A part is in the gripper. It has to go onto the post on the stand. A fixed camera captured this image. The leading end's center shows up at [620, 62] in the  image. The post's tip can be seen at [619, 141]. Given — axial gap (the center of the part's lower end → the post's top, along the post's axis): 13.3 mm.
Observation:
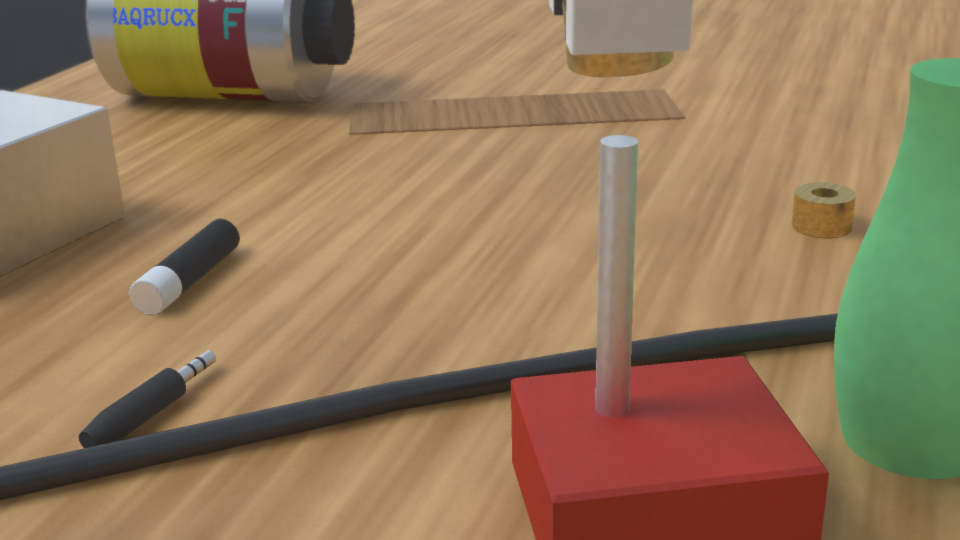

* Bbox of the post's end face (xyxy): [600, 135, 638, 147]
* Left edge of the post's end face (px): [600, 140]
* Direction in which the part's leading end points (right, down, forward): [0.11, 0.90, 0.42]
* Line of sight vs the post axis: 71°
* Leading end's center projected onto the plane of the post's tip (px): [618, 138]
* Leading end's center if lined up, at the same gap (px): [621, 65]
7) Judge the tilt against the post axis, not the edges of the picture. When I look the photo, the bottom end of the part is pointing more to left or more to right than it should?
right
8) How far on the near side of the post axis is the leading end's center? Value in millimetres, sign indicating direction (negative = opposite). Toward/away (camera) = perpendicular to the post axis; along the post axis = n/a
-1.6
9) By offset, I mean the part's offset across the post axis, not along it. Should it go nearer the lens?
Yes
